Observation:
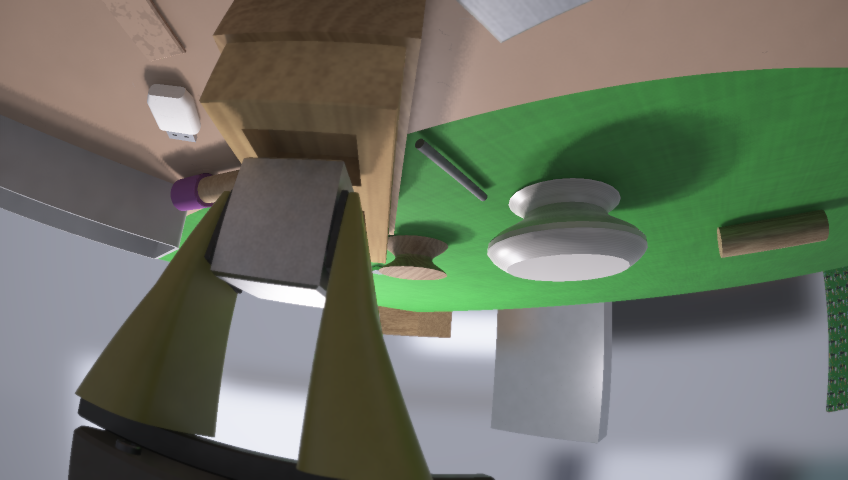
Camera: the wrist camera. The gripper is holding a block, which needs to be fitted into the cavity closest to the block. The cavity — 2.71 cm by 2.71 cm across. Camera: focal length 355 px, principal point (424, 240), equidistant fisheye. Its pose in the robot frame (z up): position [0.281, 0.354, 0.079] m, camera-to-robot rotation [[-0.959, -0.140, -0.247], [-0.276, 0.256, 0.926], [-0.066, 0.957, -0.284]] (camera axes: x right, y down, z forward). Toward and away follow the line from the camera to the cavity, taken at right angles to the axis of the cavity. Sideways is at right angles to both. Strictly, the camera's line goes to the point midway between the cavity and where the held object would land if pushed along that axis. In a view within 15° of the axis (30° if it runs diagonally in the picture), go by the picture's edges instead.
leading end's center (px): (306, 183)
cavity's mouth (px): (306, 160)
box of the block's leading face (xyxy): [249, 157, 357, 206]
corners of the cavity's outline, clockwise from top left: (241, 128), (356, 134), (361, 186), (271, 179)
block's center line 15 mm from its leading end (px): (293, 236)
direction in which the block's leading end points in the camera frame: [0.09, -0.93, 0.35]
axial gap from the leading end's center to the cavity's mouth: 4.2 mm
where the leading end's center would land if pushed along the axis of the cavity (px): (309, 168)
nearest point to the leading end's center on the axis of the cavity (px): (303, 174)
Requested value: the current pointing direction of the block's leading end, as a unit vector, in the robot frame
[-0.04, 0.06, -1.00]
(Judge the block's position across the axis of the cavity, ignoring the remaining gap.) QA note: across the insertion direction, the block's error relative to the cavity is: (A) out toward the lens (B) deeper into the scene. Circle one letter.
B
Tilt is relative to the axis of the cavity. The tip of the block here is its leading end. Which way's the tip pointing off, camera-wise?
Away from the camera.
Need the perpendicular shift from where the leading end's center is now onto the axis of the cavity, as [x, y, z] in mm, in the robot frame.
[0.7, -4.7, 0.0]
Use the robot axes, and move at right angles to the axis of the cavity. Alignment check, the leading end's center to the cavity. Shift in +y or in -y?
-y
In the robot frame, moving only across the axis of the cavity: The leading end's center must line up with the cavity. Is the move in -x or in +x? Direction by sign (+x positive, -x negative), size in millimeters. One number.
0.7
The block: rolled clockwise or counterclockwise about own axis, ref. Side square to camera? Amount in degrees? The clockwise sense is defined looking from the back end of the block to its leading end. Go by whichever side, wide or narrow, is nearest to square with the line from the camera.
23° counterclockwise
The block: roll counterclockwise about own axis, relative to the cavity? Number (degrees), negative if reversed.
6
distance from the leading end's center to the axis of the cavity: 4.8 mm
